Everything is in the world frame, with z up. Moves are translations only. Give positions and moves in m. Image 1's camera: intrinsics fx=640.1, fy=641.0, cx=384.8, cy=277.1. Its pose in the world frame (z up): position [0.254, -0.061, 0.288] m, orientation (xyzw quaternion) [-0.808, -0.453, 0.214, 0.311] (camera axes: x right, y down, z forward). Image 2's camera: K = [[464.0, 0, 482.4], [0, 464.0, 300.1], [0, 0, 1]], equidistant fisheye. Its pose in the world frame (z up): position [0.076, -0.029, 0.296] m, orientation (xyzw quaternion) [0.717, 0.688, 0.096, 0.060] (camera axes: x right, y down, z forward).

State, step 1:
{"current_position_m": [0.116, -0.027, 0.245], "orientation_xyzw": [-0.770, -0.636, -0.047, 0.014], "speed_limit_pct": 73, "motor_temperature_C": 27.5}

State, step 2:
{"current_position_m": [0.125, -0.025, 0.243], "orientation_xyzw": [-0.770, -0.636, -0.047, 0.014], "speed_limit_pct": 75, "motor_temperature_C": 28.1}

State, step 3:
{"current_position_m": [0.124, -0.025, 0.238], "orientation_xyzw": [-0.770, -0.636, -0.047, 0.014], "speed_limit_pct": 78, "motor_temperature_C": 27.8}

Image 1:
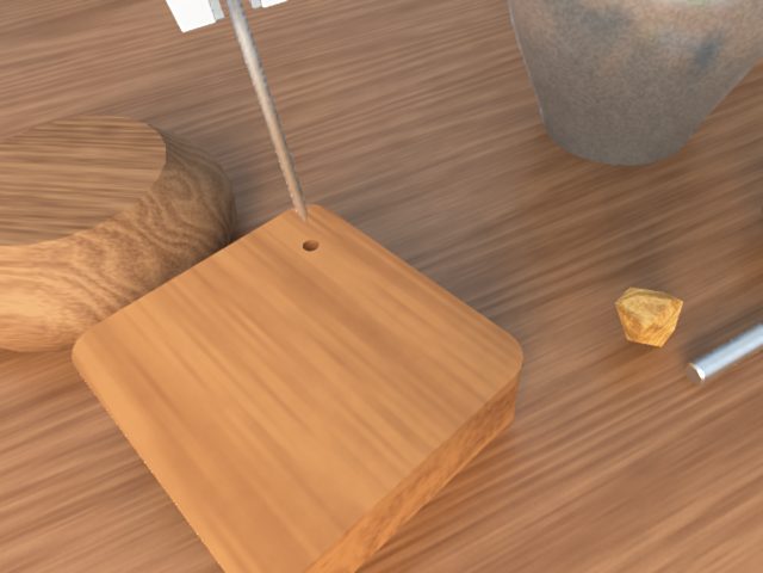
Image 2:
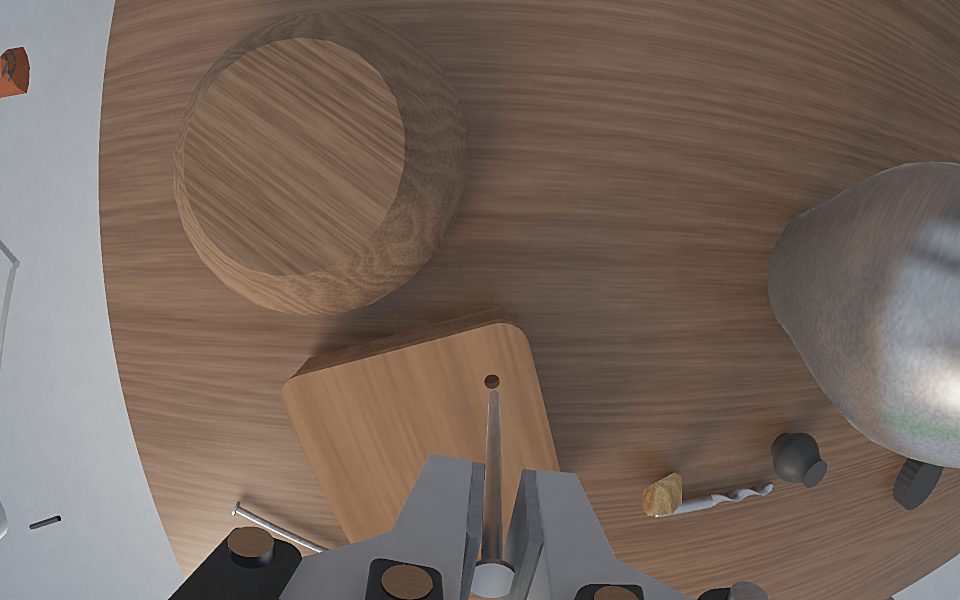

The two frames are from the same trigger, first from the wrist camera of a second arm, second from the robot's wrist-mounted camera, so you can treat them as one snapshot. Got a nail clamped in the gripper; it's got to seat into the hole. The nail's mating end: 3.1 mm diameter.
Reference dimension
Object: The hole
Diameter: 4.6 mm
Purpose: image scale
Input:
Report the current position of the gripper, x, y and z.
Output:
[0.124, -0.025, 0.238]

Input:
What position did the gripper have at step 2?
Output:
[0.125, -0.025, 0.243]

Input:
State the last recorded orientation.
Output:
[-0.770, -0.636, -0.047, 0.014]

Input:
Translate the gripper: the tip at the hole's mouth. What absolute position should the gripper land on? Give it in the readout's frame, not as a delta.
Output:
[0.125, -0.025, 0.230]
